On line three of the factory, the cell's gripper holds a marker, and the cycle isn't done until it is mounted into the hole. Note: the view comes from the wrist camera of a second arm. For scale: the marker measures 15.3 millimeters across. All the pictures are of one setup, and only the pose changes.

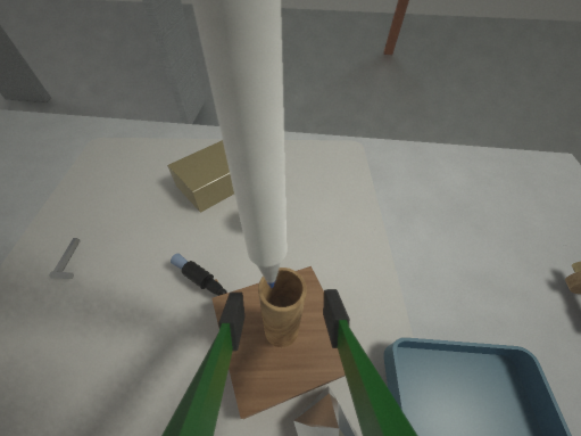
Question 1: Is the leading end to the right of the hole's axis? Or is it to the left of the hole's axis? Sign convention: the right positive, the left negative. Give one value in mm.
-5

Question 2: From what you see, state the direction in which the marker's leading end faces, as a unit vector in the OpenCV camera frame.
[0.04, 0.61, 0.79]

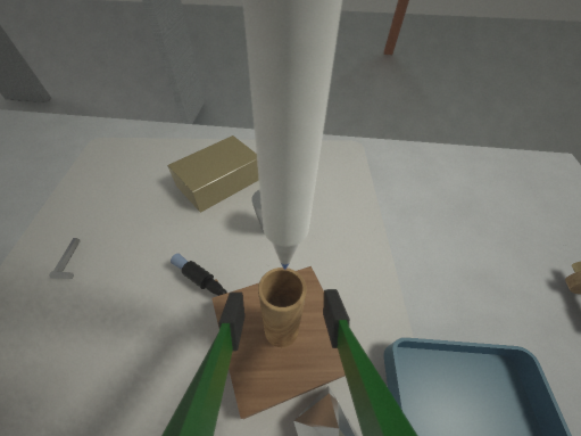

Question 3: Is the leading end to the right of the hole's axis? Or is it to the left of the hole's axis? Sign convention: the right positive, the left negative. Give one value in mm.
+1

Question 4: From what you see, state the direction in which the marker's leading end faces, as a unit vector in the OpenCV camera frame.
[0.00, 0.54, 0.84]

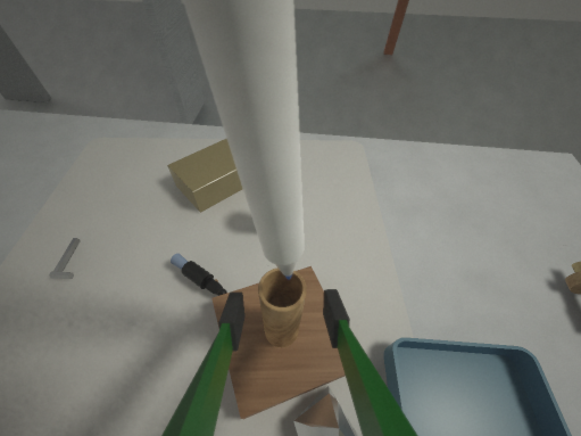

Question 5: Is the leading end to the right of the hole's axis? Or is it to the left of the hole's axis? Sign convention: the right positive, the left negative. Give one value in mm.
+3

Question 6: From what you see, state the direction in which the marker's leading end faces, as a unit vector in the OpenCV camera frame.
[0.10, 0.50, 0.86]

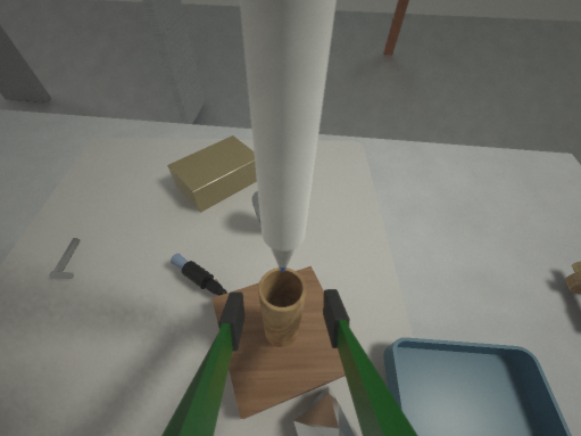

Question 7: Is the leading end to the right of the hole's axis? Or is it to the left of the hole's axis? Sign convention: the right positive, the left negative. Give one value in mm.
0

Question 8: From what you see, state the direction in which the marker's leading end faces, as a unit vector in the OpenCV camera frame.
[0.00, 0.55, 0.84]

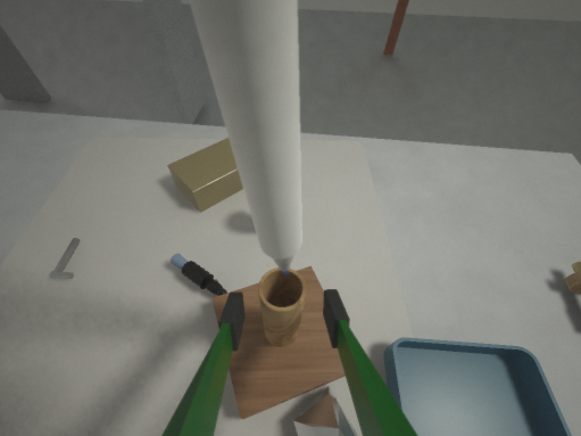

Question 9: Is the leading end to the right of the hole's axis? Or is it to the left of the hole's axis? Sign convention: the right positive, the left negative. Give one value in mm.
+1

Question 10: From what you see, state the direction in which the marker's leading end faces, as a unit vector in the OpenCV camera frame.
[0.08, 0.50, 0.86]

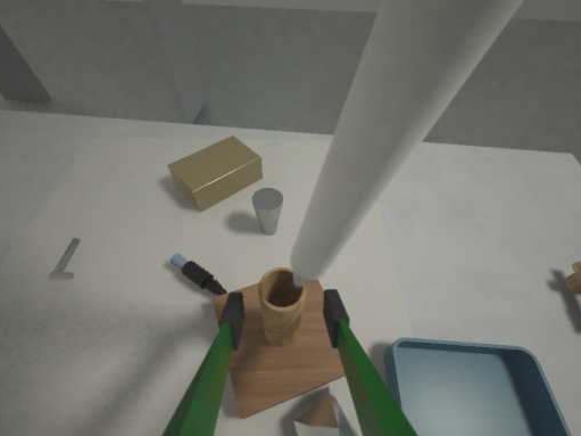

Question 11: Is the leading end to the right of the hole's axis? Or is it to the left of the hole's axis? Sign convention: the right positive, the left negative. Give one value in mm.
+7

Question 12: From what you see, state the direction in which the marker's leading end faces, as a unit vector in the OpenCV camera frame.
[-0.14, 0.47, 0.87]

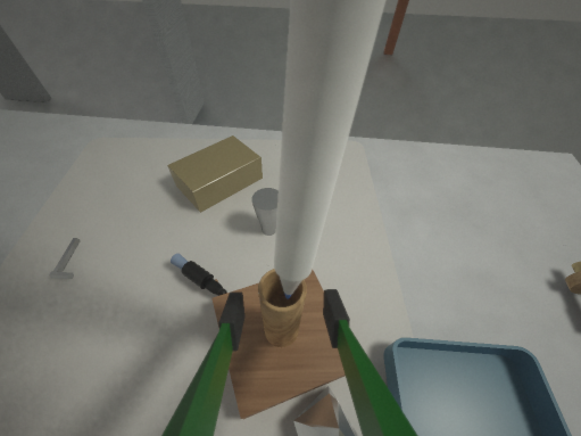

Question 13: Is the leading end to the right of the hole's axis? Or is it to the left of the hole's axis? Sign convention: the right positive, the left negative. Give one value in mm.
+3

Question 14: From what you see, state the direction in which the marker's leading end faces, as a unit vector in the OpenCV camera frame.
[-0.06, 0.61, 0.79]

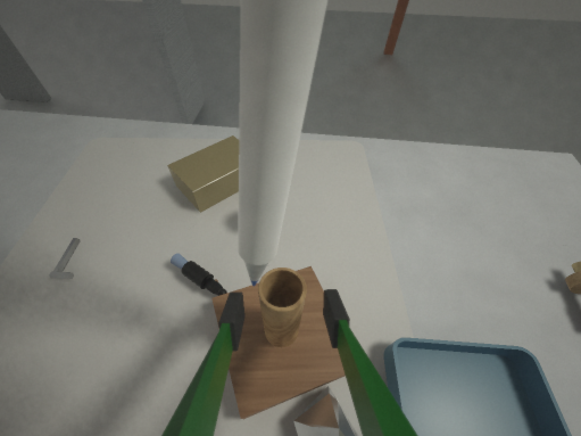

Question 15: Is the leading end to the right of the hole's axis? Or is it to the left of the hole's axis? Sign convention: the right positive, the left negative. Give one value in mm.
-14

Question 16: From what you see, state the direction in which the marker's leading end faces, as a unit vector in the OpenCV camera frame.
[-0.14, 0.61, 0.78]
